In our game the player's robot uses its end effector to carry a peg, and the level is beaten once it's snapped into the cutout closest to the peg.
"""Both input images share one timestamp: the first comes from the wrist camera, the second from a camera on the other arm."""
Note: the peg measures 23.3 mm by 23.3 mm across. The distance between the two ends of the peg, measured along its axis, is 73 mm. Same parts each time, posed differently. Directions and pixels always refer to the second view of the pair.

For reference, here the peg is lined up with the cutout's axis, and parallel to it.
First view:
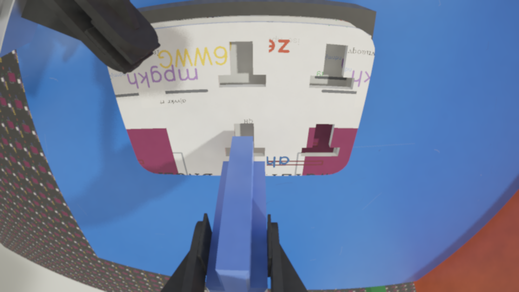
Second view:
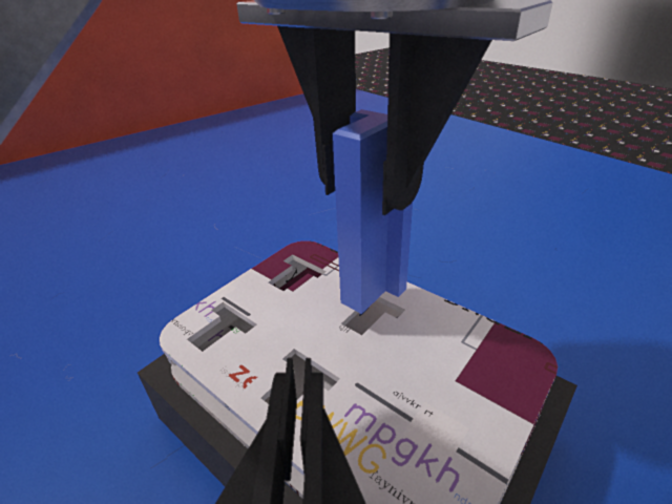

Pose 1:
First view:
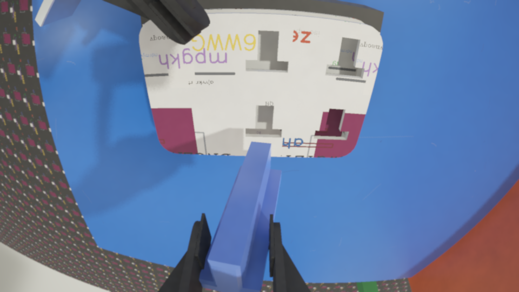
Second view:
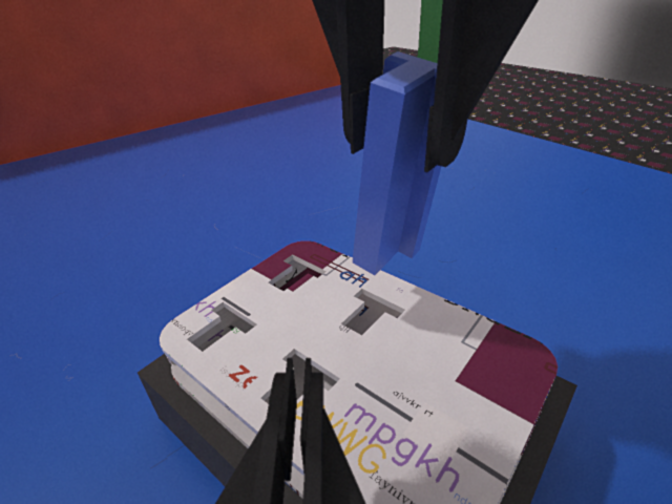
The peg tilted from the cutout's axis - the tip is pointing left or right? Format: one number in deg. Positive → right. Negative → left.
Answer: -6
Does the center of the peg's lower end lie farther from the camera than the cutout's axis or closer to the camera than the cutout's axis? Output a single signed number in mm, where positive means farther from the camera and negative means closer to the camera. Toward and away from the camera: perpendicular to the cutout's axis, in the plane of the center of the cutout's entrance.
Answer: 3.6

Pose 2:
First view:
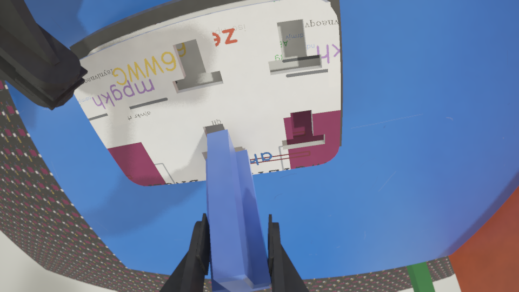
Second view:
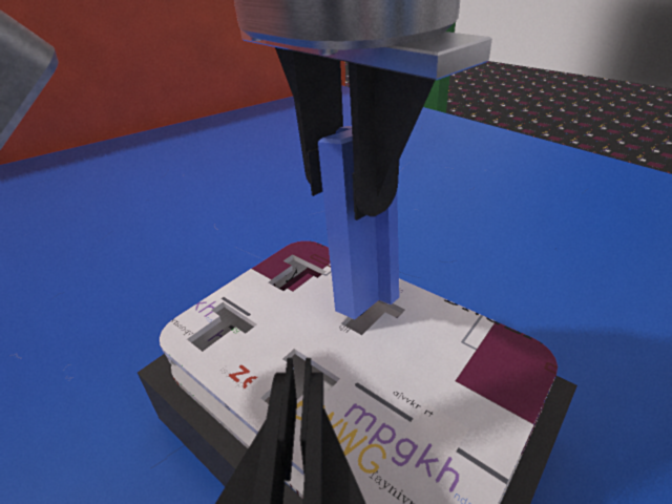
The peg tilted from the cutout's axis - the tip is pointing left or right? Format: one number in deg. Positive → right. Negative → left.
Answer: 3
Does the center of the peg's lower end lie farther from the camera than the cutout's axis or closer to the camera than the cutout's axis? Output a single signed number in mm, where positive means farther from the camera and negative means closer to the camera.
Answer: 1.6
